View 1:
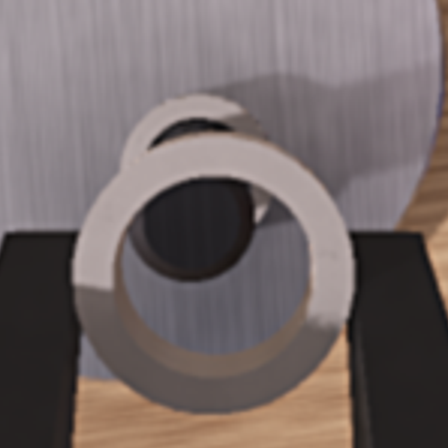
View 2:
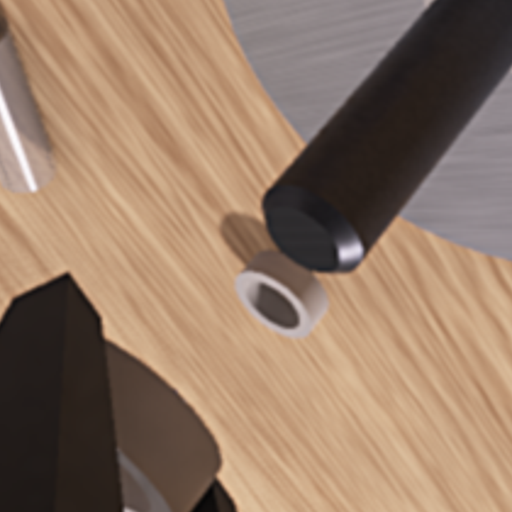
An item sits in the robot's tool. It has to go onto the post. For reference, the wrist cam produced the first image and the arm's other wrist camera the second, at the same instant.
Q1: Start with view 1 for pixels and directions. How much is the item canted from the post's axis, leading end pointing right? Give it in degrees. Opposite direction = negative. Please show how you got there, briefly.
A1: Leading end at [217, 260]
10 mm back along its center line: [213, 279]
If it were straight, that would be at [216, 281]
The difference has a component of 3.0 px left
At about 12.06 px/mm, that's 3.0 / 12.06 = 0.2 mm
Its rear end leans asin(0.2 / 10) = 1° that way, so its leading end points right
Answer: 1
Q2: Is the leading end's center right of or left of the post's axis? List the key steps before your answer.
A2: Leading end at [217, 260], post at [191, 221]
Gap along the axis ≈ 30.2 mm
Pushed straight on, it lands at [217, 215]
Its miss has a component of 26.1 px right
Scale that way ≈ 8.84 px/mm
Offset = 26.1 / 8.84 = 3.0 mm
Answer: right
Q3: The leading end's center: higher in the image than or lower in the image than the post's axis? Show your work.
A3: Leading end at [217, 260], post at [191, 221]
Gap along the axis ≈ 30.2 mm
Pushed straight on, it lands at [217, 215]
Its miss has a component of 5.6 px up in the image
Scale that way ≈ 8.75 px/mm
Offset = 5.6 / 8.75 = 0.6 mm
Answer: higher
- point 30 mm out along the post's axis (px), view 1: [184, 268]
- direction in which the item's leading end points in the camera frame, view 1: [-0.07, -0.01, 1.00]
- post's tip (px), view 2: [302, 240]
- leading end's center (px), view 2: [137, 400]
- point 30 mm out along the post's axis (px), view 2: [155, 418]
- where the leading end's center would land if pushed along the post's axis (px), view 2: [287, 222]
